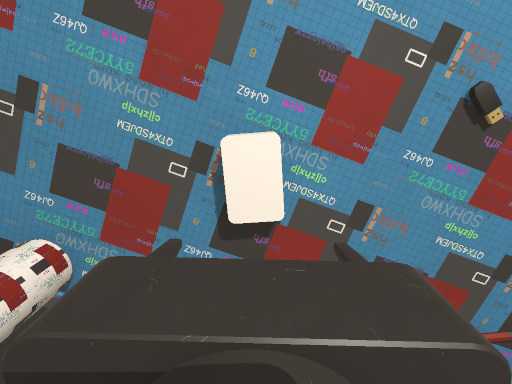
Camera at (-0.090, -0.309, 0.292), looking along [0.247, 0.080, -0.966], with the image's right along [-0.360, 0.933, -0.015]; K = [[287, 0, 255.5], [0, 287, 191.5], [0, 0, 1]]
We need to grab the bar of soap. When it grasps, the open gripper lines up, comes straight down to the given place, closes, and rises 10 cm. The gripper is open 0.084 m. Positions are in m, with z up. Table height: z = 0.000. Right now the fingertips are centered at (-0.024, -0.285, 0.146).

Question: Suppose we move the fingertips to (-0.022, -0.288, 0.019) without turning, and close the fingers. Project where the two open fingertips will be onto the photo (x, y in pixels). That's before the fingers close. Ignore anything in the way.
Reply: (212, 188) and (298, 190)

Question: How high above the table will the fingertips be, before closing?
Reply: 0.019 m

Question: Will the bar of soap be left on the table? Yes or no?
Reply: No

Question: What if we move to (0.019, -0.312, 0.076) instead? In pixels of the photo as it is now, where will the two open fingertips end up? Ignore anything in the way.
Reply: (157, 240) and (260, 243)

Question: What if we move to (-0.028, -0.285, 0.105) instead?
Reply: (199, 212) and (321, 215)

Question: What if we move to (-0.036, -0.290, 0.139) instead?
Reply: (183, 216) and (331, 220)

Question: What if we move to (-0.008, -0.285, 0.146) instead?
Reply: (173, 267) and (321, 270)

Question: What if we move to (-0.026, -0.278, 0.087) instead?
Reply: (213, 211) and (324, 213)

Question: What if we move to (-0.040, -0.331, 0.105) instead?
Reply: (139, 173) and (265, 176)

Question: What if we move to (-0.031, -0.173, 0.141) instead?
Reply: (367, 293) and (509, 296)

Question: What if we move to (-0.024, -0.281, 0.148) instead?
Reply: (188, 247) and (341, 250)
